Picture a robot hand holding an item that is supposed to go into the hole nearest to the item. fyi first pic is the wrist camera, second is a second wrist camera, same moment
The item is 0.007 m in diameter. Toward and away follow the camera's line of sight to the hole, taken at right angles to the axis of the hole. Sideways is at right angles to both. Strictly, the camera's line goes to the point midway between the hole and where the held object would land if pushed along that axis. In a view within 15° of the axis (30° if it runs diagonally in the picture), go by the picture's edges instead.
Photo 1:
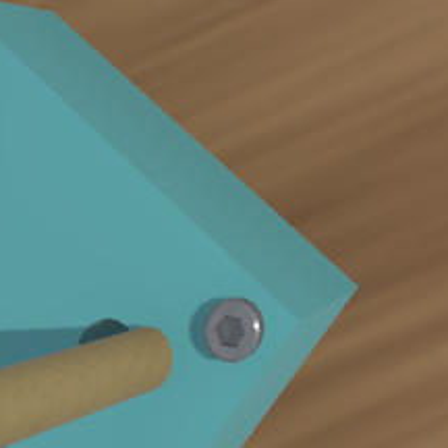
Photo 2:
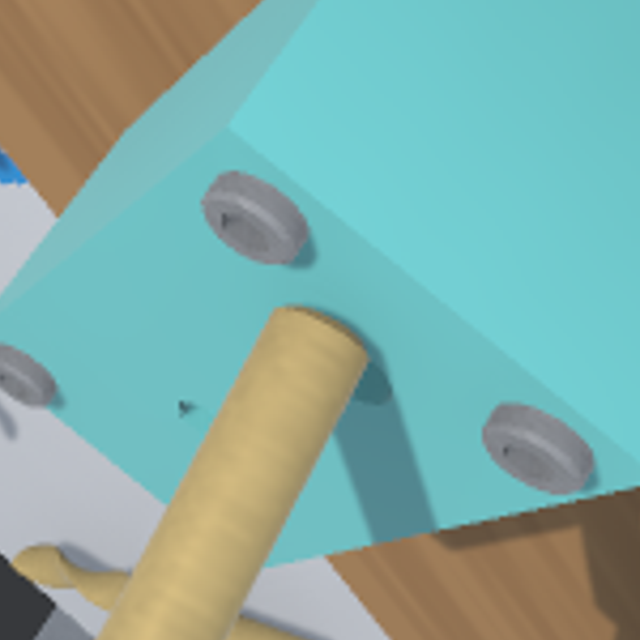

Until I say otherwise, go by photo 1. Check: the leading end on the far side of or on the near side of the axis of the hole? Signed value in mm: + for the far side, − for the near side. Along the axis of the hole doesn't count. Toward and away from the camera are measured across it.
-5.6
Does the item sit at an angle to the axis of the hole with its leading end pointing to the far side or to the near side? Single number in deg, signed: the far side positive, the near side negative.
-10.9
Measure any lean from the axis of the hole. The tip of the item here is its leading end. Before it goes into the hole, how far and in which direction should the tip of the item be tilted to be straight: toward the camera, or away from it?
10.9° away from the camera
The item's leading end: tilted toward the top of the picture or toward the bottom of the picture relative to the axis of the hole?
down
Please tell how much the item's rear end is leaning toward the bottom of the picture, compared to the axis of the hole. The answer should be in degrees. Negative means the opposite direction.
-4.3
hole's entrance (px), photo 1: [106, 353]
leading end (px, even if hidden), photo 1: [151, 357]
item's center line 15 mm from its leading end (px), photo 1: [63, 386]
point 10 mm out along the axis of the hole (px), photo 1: [63, 372]
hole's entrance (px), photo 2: [342, 367]
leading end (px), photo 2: [325, 326]
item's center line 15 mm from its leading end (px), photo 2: [218, 530]
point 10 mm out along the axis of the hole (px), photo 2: [267, 484]
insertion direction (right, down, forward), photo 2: [0.56, -0.70, 0.43]
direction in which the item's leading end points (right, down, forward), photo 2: [0.50, -0.82, 0.28]
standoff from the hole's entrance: 0.7 mm
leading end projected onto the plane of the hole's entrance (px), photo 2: [330, 318]
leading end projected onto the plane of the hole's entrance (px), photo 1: [153, 355]
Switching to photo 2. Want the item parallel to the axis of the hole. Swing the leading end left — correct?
no
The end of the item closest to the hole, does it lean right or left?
It leans left.
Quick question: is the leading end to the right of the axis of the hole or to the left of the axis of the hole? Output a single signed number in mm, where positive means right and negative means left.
-2.4
